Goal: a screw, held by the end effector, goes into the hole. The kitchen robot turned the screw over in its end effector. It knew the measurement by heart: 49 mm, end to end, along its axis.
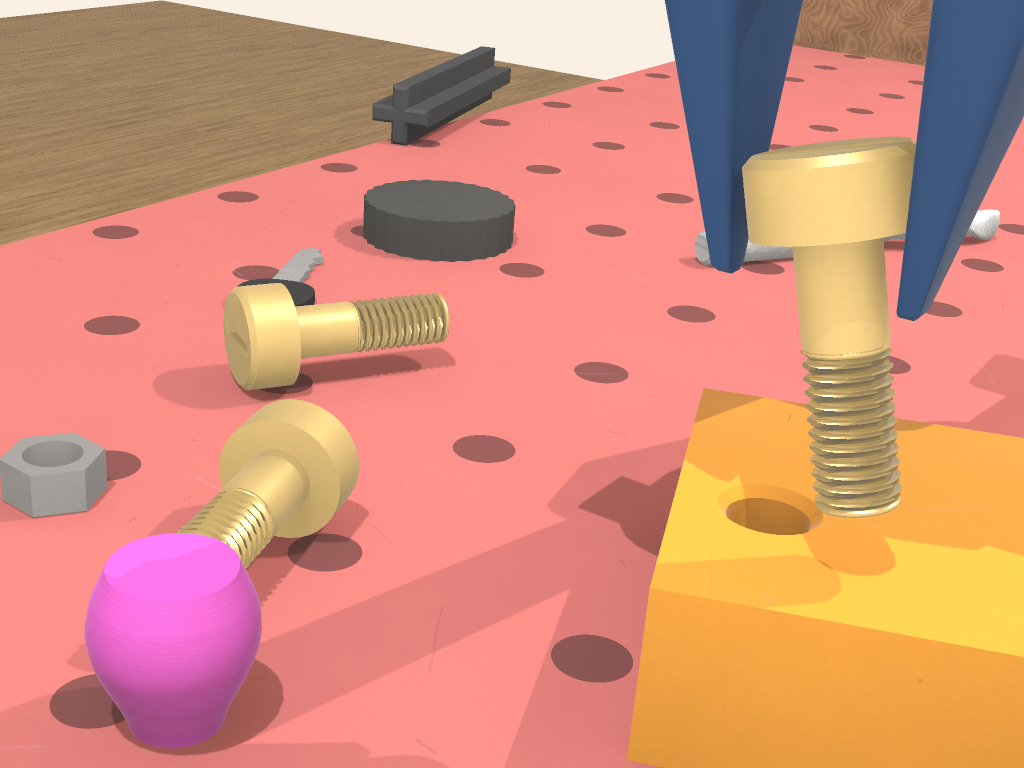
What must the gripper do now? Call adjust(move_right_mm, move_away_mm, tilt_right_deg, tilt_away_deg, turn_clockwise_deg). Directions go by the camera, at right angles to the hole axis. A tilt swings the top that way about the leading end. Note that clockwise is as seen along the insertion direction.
adjust(-12.1, 12.9, 14, -6, 0)
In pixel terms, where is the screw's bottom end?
(858, 504)
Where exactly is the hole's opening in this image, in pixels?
(769, 508)
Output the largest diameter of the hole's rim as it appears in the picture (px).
86 px
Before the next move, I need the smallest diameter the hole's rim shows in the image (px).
38 px
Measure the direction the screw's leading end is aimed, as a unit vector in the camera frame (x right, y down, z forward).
[0.13, 0.96, 0.23]
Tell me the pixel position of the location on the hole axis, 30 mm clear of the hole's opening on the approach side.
(801, 322)
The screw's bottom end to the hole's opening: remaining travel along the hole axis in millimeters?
10 mm
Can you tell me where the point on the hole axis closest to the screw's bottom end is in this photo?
(779, 449)
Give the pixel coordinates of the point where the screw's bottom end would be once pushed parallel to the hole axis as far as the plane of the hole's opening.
(846, 566)
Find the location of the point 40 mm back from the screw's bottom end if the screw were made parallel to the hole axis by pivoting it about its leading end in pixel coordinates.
(913, 223)
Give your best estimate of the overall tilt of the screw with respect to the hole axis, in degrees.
15°
